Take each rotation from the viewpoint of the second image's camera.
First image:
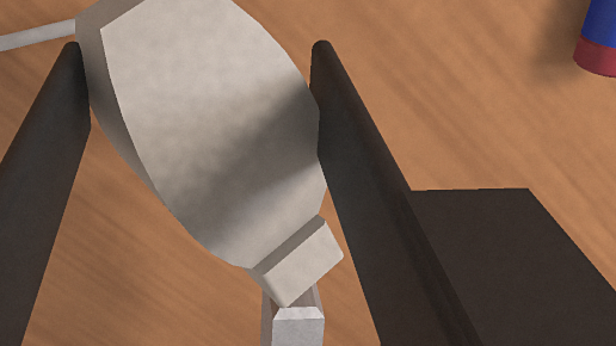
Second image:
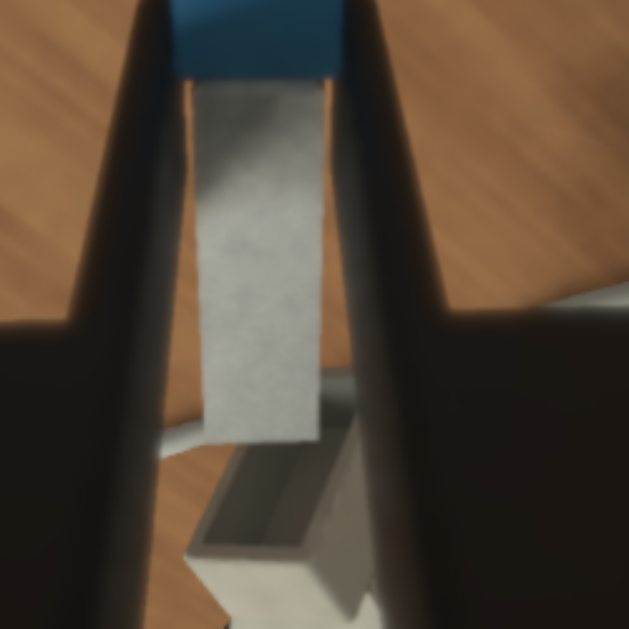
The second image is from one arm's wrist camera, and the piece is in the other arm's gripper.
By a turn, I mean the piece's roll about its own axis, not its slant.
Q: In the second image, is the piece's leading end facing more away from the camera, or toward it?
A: toward
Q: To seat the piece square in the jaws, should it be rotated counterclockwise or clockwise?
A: counterclockwise
